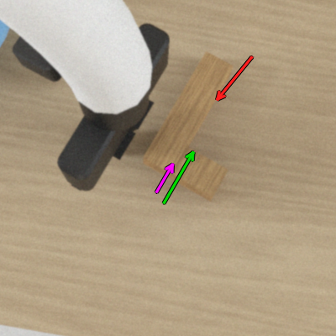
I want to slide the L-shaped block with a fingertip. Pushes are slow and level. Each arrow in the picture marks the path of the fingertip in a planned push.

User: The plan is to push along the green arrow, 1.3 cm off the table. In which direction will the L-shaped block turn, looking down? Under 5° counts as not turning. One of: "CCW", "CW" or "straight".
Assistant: CCW
